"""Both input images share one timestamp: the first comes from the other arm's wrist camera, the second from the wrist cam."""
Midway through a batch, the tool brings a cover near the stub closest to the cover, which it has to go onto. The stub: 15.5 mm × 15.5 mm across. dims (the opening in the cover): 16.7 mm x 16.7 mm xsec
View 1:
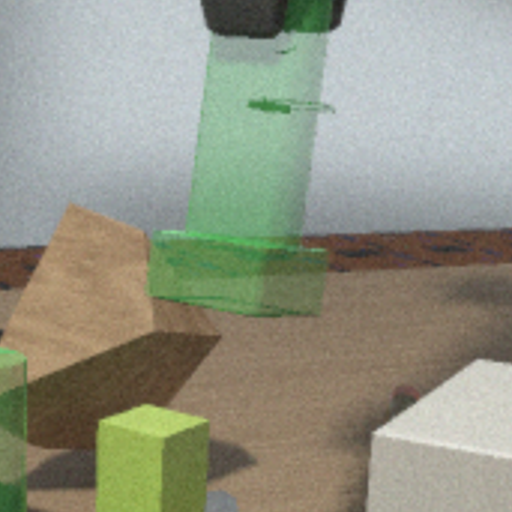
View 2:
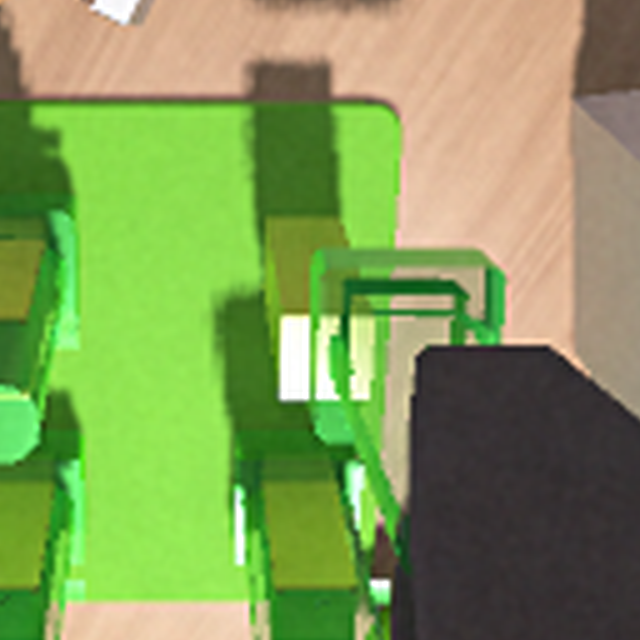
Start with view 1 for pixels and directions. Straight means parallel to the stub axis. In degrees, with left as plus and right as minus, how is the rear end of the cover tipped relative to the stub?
-5°

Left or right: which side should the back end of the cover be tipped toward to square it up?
Left

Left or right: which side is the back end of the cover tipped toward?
Right

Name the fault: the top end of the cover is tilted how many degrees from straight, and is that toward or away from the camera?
7 degrees away from the camera

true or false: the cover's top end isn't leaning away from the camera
false

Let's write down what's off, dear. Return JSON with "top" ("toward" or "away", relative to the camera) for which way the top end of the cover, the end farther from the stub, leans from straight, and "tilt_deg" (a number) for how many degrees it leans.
{"top": "away", "tilt_deg": 7}

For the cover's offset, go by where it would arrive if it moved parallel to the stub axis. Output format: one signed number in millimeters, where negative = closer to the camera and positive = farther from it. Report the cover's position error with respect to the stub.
7.9

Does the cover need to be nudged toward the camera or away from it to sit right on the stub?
Toward it

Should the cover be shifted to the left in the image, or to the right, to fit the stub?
It should be shifted to the left.

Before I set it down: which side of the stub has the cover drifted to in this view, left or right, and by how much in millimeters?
Right, 14.5 millimeters
